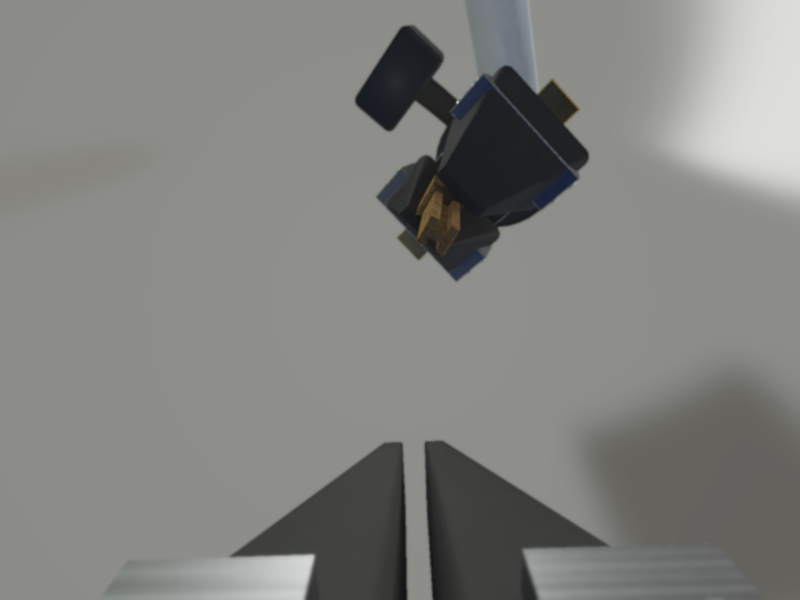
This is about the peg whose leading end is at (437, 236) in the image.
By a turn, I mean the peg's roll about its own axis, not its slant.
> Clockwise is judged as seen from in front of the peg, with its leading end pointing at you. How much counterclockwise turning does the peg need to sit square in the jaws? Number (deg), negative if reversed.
-14
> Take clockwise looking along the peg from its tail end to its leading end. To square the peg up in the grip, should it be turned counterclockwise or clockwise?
counterclockwise
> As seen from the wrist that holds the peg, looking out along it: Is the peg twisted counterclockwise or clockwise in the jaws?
clockwise
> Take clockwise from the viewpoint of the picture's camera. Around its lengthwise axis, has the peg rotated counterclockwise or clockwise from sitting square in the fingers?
counterclockwise
